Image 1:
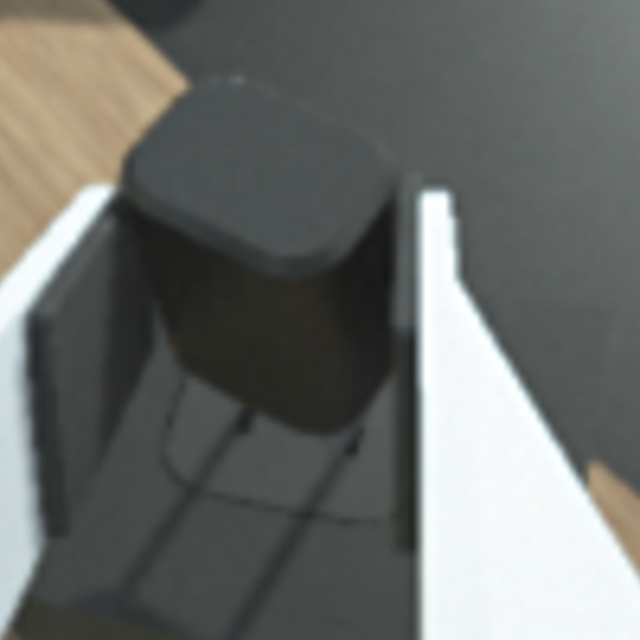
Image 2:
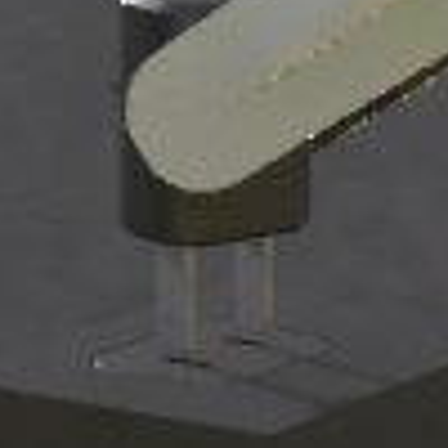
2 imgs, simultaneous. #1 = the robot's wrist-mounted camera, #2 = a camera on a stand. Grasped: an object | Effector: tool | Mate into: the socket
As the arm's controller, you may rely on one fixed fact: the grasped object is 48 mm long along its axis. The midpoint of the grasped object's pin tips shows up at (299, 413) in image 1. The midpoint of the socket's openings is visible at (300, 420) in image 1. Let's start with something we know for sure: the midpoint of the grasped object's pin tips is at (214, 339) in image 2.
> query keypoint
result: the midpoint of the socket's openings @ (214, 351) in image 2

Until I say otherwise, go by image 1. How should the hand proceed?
Twist the object 19 degrees anticlockwise, as seen from its top. Then push it straight in.
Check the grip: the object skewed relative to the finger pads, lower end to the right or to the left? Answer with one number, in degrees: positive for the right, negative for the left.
1
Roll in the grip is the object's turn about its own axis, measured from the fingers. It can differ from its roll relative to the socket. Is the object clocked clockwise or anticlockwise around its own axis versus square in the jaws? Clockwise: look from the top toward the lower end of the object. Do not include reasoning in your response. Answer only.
clockwise
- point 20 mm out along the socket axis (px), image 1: (286, 332)
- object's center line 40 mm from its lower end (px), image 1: (263, 214)
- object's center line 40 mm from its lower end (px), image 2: (216, 47)
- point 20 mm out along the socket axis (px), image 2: (215, 206)
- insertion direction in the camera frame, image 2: [-0.05, 0.98, 0.19]
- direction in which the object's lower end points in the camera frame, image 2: [-0.06, 0.98, 0.20]
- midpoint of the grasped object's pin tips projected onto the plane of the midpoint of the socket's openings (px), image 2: (214, 351)
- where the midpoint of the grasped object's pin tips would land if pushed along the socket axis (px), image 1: (301, 420)
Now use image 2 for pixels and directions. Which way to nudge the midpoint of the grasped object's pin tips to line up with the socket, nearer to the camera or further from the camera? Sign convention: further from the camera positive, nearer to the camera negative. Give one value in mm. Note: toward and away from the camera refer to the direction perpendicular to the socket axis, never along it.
0
